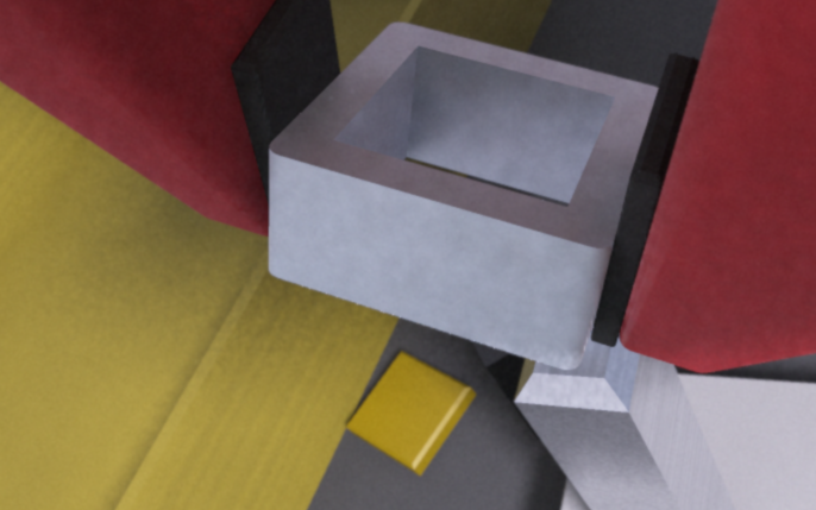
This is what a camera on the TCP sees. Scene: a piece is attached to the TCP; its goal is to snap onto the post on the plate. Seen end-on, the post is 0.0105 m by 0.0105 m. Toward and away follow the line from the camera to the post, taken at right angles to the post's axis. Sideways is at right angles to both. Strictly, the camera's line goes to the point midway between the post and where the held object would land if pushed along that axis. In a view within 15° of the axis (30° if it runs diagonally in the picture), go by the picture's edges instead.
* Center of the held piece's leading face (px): (465, 234)
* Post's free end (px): (575, 342)
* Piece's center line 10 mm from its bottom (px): (483, 118)
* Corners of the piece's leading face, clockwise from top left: (384, 128), (635, 198), (575, 377), (262, 276)
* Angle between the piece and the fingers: 20°
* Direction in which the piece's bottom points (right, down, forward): [-0.11, 0.80, 0.58]
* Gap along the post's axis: 19 mm
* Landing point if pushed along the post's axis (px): (543, 359)
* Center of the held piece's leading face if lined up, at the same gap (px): (503, 213)
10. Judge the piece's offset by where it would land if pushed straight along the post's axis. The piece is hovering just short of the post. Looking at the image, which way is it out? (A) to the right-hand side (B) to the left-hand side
B
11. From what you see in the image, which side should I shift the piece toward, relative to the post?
The right
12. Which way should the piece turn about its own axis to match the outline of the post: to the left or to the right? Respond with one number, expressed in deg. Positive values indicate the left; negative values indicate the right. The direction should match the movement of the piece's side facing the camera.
0
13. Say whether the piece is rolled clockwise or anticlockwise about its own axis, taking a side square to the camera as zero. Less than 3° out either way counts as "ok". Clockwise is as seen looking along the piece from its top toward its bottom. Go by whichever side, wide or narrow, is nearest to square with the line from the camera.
Clockwise
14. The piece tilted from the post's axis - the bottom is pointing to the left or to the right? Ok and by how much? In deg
Left, 31°
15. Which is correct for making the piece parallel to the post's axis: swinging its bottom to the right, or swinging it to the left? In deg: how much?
Right, 31°
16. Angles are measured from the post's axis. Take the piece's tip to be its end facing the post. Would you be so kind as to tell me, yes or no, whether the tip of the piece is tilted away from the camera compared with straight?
No
